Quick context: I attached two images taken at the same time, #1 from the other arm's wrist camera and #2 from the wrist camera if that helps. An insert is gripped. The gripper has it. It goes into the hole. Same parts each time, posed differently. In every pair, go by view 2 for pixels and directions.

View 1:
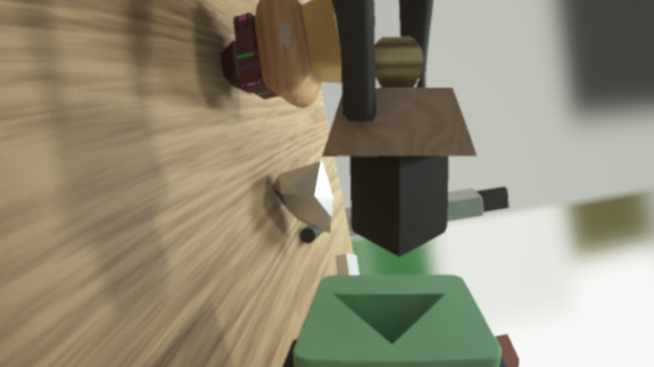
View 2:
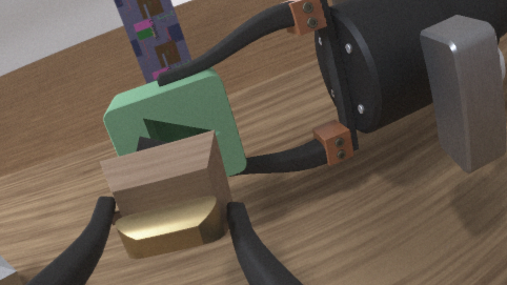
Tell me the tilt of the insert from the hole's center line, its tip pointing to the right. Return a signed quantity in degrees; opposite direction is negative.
0

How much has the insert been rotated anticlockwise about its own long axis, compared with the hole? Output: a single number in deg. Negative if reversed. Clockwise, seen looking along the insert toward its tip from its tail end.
-3

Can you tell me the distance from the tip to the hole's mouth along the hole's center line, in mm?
22 mm

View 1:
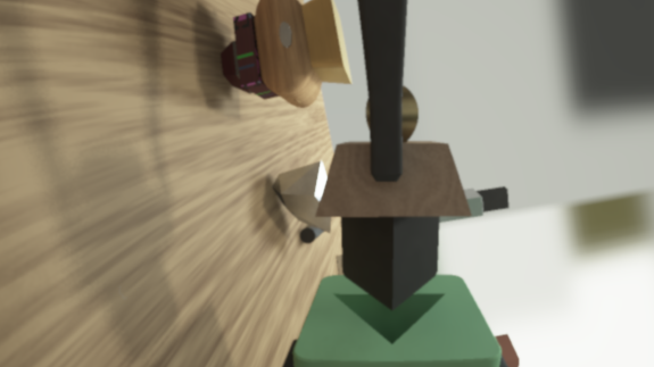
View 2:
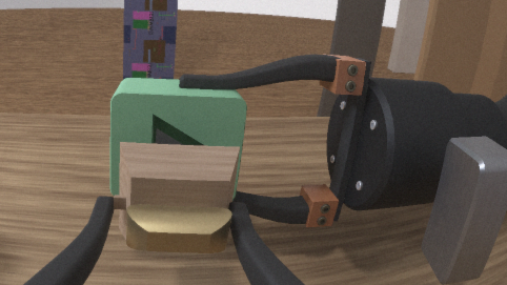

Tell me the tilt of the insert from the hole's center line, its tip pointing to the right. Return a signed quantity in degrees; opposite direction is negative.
0

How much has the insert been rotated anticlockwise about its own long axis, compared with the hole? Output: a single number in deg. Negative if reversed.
0

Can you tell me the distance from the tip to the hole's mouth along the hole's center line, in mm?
8 mm

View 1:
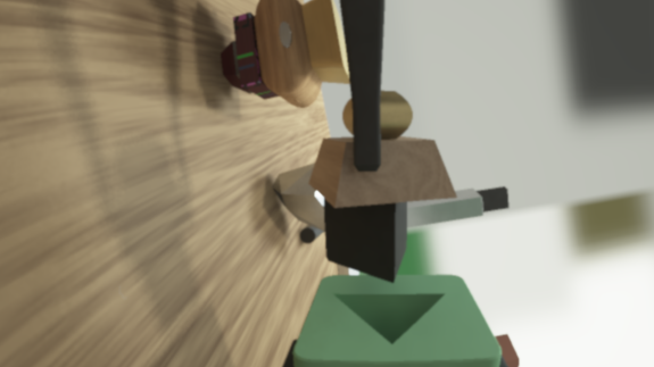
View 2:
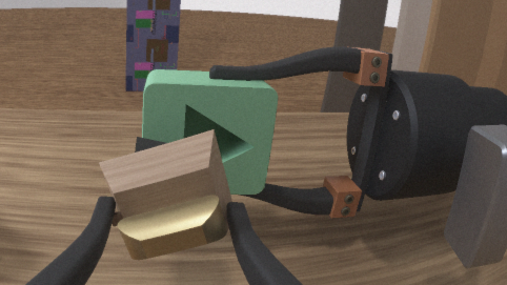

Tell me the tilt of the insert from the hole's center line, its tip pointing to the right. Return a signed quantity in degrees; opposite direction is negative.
-2

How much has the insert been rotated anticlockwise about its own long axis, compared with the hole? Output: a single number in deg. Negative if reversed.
20

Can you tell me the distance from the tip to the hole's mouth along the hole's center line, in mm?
9 mm

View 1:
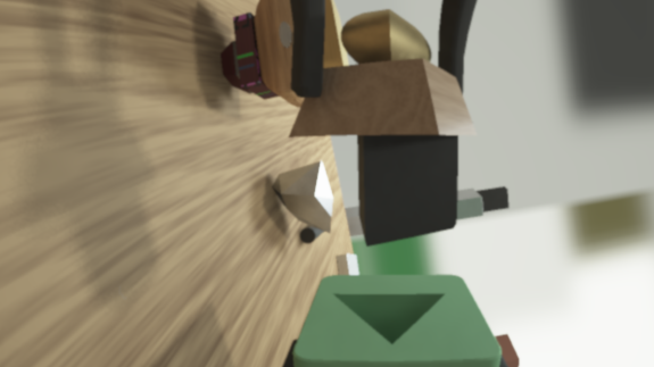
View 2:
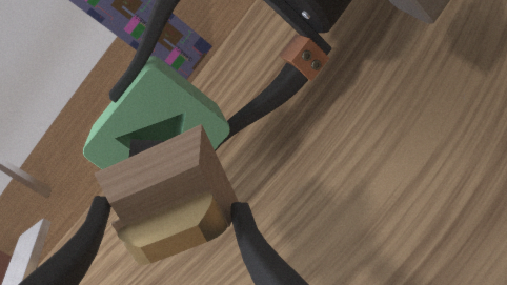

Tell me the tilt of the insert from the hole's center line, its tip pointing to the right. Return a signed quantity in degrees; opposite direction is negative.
0

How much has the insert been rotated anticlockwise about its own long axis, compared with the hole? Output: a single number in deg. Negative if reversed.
-24

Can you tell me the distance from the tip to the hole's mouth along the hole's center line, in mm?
27 mm
